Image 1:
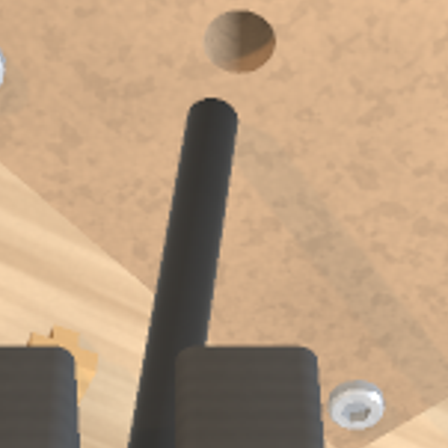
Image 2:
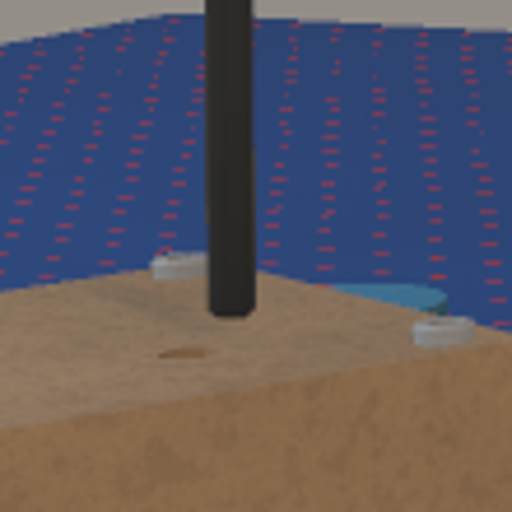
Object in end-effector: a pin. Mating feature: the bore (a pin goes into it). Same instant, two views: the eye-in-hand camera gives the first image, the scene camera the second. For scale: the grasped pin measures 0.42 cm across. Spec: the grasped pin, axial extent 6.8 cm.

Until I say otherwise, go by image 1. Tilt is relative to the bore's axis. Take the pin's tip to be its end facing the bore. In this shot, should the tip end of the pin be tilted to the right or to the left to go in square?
It should be tilted to the left.
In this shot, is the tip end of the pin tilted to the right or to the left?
It's tilted to the right.
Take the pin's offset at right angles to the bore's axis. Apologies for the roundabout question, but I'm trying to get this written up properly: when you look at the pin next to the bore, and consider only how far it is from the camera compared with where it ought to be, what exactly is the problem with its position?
It's too far from the camera
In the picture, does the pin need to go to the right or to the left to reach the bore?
It needs to go to the right.
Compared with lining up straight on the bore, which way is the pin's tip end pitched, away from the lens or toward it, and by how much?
Away from the lens, 1.7°
